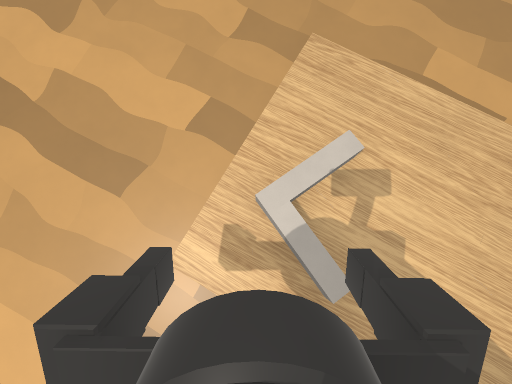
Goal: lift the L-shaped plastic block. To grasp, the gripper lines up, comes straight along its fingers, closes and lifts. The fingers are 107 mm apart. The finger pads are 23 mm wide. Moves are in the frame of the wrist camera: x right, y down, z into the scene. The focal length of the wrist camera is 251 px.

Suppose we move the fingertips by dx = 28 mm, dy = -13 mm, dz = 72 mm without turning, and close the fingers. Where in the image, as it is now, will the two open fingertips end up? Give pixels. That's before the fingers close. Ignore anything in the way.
(230, 227) and (349, 227)

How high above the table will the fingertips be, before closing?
31 mm

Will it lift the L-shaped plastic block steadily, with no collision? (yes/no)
no

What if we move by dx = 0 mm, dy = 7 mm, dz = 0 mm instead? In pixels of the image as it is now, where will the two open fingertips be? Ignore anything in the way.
(173, 274) and (346, 276)

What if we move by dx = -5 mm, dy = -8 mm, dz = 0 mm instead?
(164, 251) and (337, 252)
